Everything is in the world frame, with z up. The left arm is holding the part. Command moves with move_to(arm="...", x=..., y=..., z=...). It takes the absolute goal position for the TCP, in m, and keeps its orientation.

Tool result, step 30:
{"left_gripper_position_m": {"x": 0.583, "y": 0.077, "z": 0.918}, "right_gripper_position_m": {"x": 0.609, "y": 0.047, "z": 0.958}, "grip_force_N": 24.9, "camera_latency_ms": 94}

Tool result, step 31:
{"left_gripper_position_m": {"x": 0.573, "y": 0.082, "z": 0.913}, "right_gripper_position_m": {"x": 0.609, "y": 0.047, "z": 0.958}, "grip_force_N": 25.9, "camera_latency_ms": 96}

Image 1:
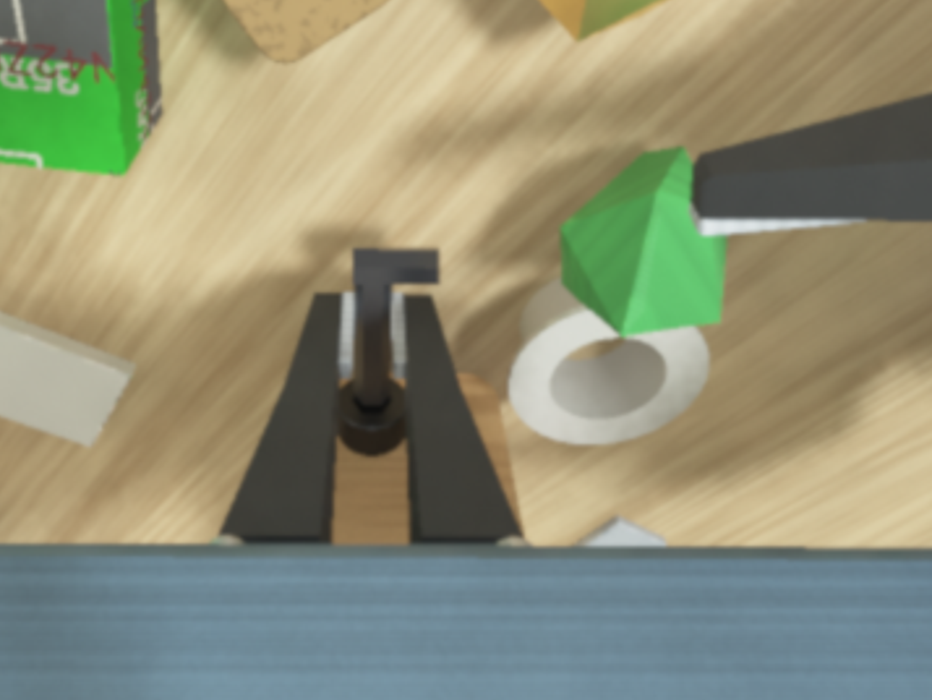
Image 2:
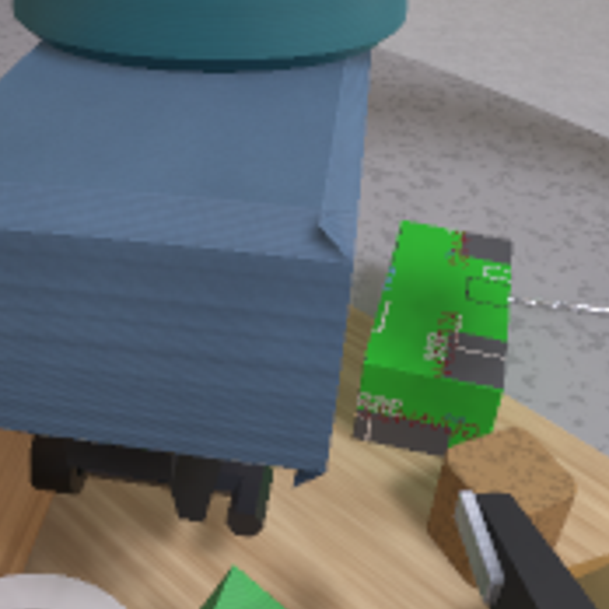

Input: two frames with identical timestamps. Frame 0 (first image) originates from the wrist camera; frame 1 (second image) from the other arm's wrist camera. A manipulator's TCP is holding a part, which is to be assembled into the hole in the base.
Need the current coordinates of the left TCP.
{"x": 0.573, "y": 0.082, "z": 0.913}
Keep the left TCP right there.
move_to(arm="left", x=0.573, y=0.082, z=0.913)
